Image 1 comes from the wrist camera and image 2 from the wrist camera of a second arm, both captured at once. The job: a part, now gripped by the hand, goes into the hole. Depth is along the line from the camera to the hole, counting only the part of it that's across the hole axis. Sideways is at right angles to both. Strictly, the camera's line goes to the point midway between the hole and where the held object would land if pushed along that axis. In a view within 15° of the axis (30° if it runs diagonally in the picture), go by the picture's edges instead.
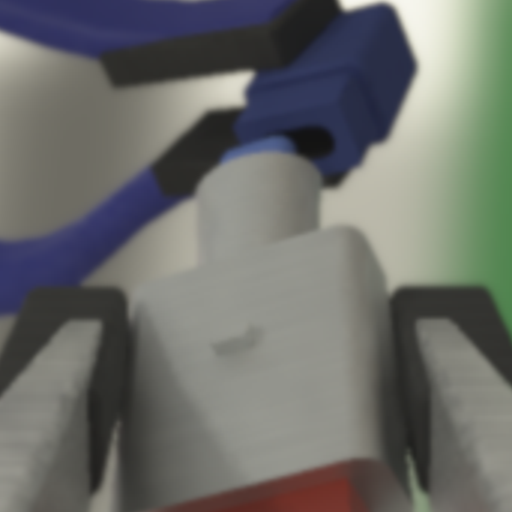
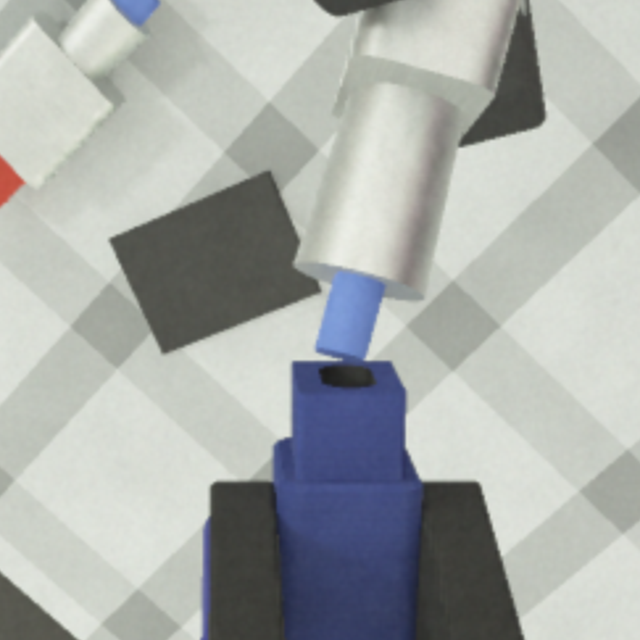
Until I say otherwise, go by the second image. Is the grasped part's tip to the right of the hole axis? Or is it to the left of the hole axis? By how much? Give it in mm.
0.7 mm left
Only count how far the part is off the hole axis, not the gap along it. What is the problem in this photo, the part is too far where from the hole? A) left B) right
A
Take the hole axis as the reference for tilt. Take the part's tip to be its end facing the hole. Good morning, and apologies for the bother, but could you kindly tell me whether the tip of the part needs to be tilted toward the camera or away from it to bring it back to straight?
Away
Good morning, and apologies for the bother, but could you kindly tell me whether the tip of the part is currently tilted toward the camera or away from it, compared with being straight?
Toward
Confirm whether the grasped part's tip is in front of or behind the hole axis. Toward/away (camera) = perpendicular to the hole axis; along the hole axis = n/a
In front
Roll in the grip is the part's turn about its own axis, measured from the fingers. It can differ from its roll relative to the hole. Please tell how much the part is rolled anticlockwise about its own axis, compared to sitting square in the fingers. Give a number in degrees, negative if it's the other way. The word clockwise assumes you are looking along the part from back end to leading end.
23
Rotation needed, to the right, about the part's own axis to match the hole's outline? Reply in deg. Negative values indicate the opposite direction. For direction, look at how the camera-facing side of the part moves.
2
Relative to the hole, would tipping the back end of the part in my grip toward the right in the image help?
No
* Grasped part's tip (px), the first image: (258, 155)
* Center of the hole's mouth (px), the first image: (297, 145)
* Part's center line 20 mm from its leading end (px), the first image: (258, 293)
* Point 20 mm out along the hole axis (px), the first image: (238, 251)
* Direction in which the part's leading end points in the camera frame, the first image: [0.00, -0.55, 0.83]
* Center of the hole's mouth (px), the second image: (346, 376)
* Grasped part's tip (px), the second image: (339, 355)
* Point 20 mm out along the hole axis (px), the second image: (353, 117)
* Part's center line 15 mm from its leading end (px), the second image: (390, 165)
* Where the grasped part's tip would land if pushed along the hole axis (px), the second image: (338, 385)
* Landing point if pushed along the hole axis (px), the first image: (264, 144)
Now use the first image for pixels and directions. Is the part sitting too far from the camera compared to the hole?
Yes
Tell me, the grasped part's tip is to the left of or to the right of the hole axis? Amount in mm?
3.2 mm left
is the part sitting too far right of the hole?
no
